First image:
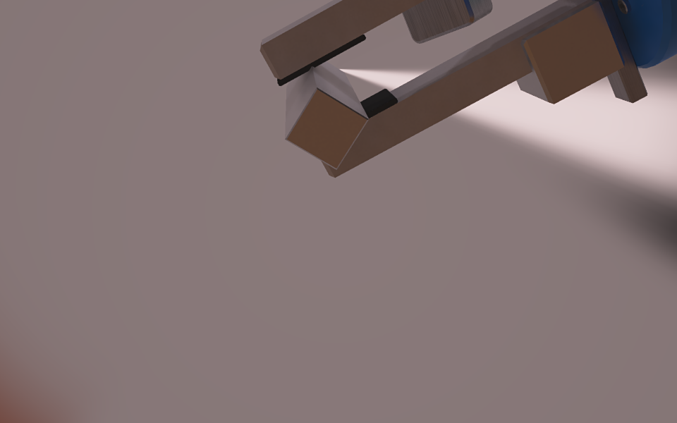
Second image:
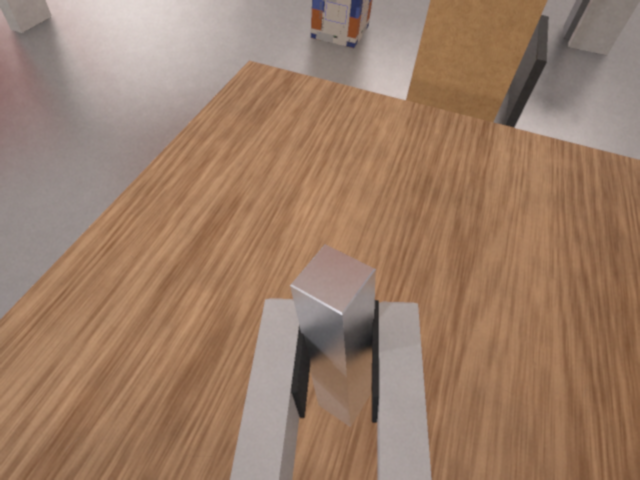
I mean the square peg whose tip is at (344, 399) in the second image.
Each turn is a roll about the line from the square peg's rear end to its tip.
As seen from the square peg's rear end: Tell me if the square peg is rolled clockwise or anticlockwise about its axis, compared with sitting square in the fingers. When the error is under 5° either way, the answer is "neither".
clockwise

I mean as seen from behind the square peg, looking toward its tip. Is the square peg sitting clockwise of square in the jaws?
yes
